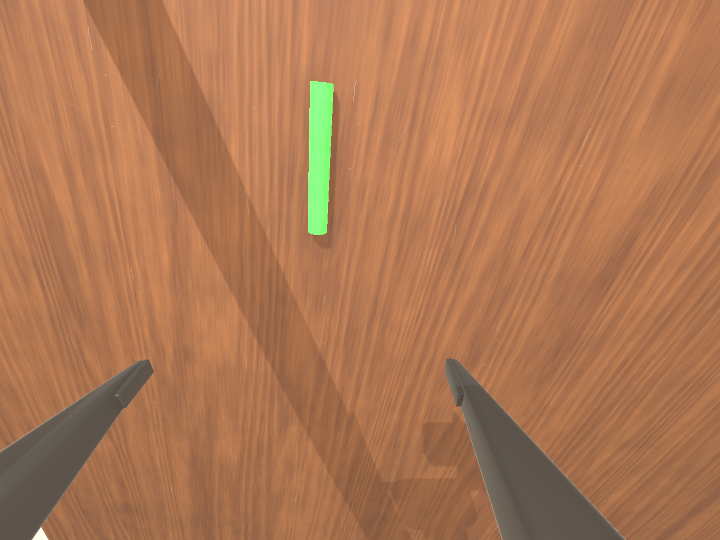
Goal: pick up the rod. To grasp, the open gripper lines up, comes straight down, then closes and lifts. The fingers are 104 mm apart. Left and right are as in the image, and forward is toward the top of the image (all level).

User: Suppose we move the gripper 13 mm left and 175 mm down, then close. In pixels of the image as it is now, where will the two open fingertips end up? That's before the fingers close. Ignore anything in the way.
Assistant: (257, 216) and (379, 215)

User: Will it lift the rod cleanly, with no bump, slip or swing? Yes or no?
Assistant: Yes
